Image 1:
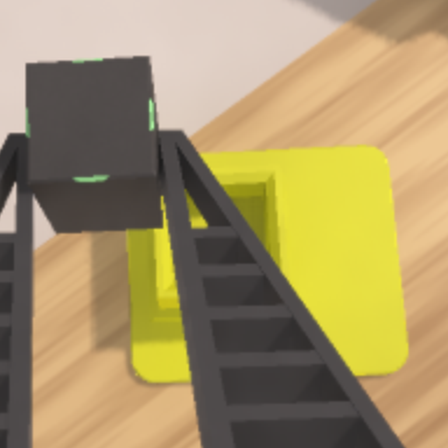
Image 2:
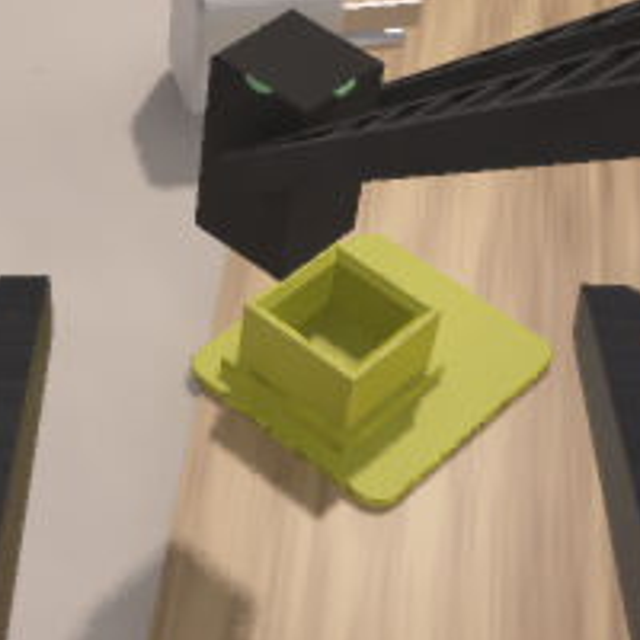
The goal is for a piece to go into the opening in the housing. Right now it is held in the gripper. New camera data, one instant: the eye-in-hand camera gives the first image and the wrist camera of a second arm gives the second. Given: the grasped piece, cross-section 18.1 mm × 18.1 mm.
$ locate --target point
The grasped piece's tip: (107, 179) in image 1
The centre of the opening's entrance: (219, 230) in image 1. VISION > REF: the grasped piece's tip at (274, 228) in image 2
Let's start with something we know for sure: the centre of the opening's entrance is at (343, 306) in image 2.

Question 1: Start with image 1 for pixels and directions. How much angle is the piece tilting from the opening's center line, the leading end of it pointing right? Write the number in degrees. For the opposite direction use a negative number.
0

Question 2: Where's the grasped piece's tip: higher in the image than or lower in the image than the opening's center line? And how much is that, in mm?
2.8 mm higher

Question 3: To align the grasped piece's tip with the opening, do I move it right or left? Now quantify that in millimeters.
19.2 mm right

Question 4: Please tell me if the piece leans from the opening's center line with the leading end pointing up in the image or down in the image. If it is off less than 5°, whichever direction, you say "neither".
neither
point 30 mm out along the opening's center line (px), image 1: (222, 190)
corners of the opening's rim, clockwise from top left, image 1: (167, 184), (266, 179), (273, 277), (172, 281)
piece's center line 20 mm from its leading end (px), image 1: (97, 145)
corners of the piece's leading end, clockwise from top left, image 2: (197, 226), (269, 178), (350, 230), (279, 282)
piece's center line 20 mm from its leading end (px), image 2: (288, 130)
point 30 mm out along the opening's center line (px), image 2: (368, 177)
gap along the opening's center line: 28.1 mm
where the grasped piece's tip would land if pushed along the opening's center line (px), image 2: (257, 350)
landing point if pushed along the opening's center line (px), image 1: (119, 217)
